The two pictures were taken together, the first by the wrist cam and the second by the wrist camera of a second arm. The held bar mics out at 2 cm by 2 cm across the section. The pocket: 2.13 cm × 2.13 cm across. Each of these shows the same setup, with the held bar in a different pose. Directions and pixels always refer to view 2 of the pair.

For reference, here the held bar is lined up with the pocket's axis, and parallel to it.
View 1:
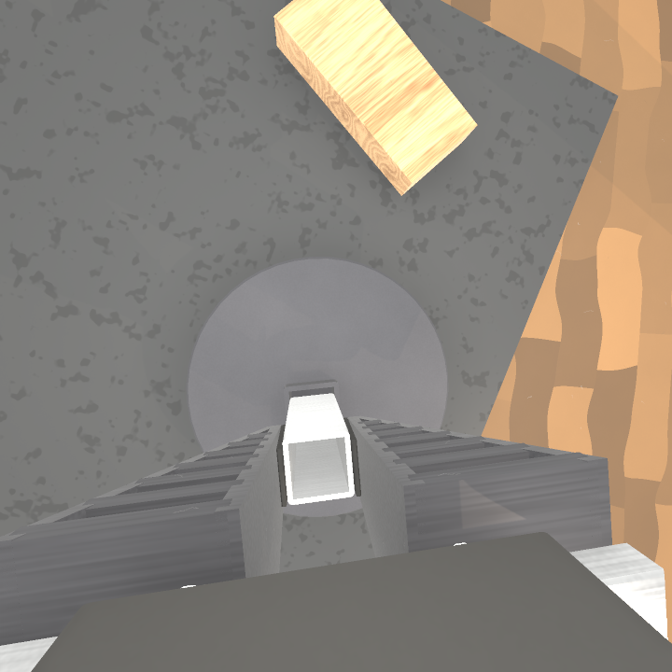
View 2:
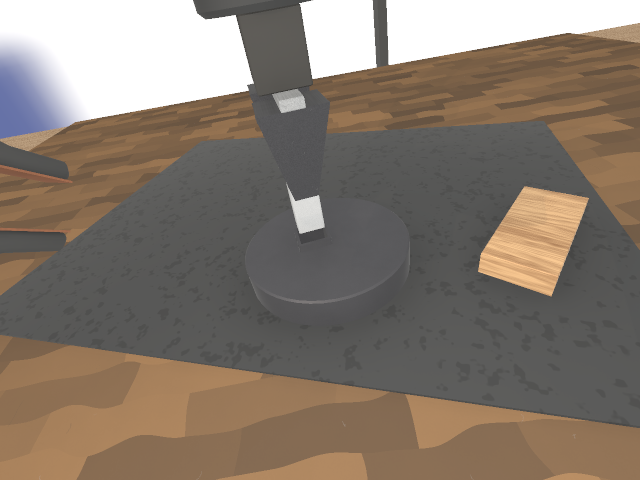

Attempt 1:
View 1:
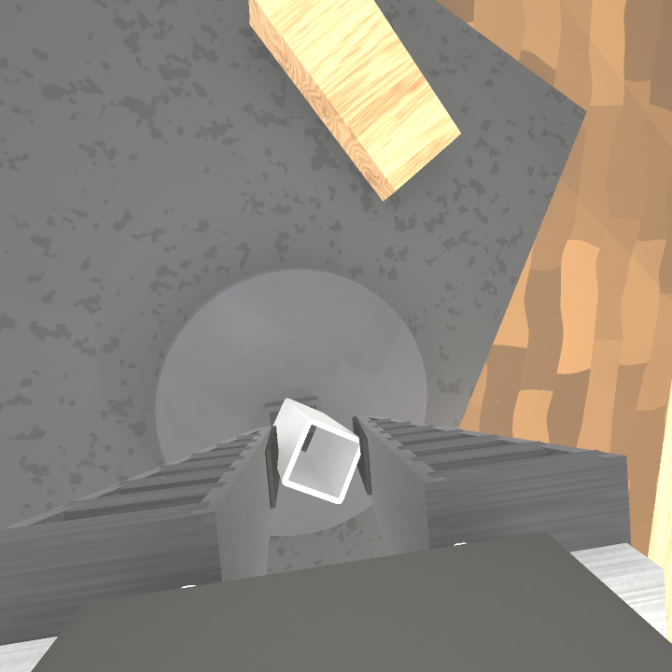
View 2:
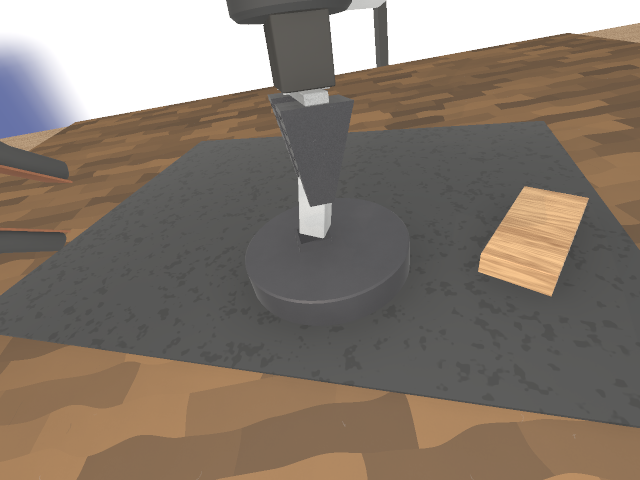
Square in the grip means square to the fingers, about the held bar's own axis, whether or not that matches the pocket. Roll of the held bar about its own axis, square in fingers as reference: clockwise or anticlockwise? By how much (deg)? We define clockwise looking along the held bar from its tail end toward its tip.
clockwise, 30 degrees
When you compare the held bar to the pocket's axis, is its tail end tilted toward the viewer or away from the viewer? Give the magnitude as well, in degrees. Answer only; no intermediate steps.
toward, 4 degrees
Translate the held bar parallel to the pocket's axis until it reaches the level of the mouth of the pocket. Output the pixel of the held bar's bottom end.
(316, 232)
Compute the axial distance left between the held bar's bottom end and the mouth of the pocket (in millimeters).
4.0 mm

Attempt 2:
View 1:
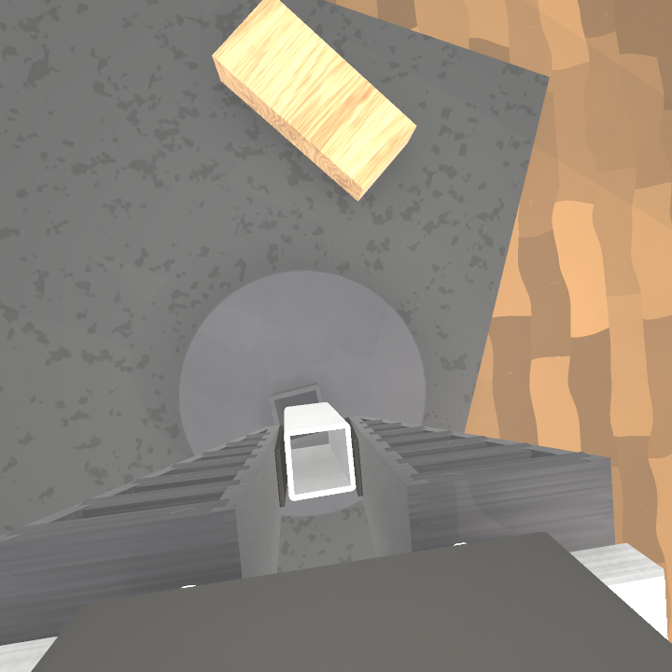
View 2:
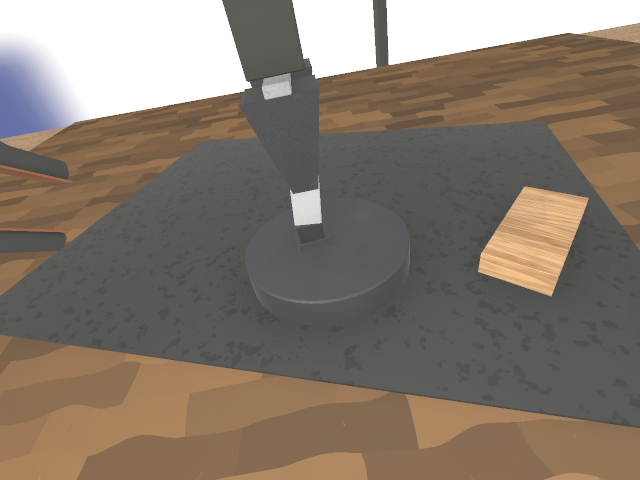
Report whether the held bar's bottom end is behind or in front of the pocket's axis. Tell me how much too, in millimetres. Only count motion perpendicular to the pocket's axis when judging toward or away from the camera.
in front, 4.2 mm
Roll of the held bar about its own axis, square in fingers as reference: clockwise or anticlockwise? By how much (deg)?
0 degrees
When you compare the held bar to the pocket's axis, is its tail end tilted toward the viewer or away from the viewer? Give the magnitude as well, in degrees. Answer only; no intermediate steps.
toward, 5 degrees
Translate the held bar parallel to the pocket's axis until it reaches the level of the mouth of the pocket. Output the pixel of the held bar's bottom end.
(311, 236)
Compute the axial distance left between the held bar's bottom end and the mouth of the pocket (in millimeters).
18.9 mm

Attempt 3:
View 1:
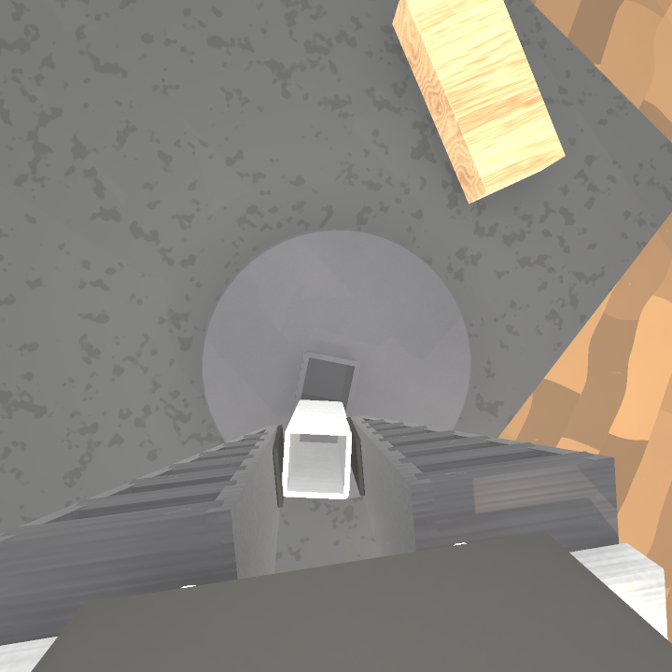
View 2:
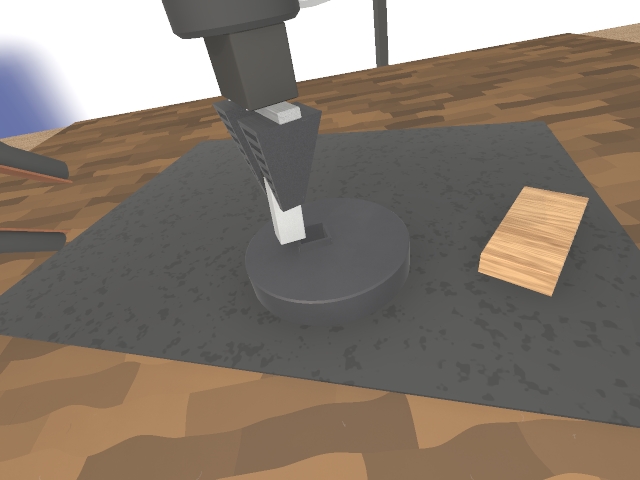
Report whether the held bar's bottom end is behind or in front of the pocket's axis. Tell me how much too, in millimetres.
in front, 0.4 mm
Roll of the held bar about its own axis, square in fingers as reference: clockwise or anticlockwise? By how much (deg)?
clockwise, 8 degrees
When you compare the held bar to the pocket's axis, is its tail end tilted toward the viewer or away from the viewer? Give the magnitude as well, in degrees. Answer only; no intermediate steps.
away, 5 degrees
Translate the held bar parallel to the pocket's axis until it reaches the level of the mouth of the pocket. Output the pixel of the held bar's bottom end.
(291, 238)
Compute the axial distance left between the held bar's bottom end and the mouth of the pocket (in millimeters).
2.9 mm

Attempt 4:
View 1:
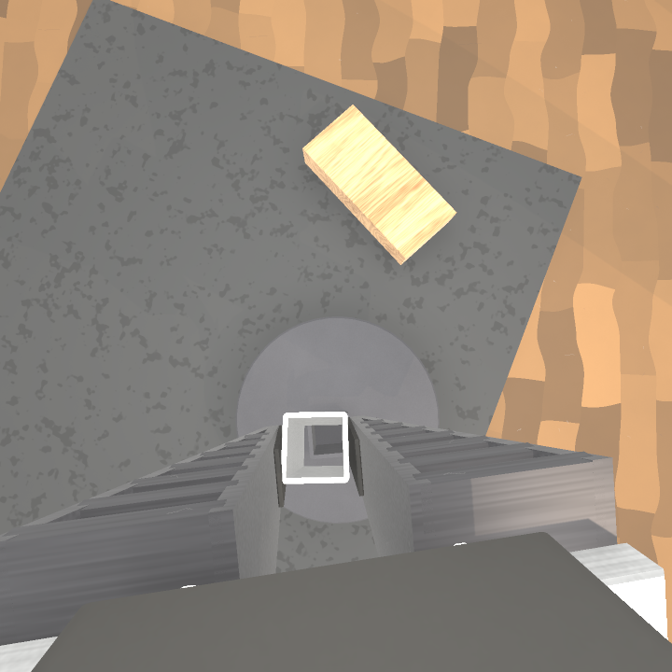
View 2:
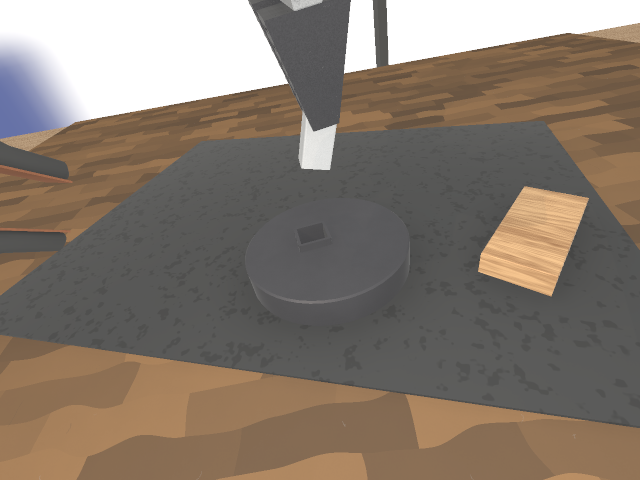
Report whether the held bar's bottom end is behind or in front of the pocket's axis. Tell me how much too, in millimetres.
behind, 1.3 mm
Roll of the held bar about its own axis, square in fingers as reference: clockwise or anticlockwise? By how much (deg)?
clockwise, 6 degrees
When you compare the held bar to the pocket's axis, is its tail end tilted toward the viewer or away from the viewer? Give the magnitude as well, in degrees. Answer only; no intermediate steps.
away, 1 degree
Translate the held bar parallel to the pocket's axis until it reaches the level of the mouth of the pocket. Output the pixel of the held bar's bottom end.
(326, 229)
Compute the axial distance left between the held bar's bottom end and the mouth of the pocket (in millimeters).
56.9 mm
